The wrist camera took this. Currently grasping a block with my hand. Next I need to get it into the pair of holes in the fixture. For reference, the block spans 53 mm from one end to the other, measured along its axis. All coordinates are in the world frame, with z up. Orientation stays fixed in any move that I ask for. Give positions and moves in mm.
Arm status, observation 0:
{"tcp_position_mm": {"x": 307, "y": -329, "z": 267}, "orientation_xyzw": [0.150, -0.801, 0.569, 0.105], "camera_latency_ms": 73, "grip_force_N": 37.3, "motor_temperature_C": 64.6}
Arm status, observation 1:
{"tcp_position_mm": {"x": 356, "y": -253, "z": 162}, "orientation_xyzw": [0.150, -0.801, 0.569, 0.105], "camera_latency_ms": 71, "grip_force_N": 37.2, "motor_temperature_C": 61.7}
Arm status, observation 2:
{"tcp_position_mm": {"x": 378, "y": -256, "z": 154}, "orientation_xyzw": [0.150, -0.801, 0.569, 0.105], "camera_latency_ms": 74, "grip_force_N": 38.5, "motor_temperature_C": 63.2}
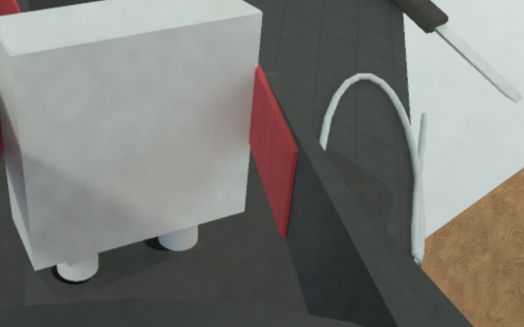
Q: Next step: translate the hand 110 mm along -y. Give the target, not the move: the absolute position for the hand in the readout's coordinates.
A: {"x": 378, "y": -366, "z": 154}
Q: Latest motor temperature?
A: 63.2 C
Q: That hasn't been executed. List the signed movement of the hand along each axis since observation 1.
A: {"x": 22, "y": -3, "z": -8}
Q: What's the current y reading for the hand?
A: -256 mm
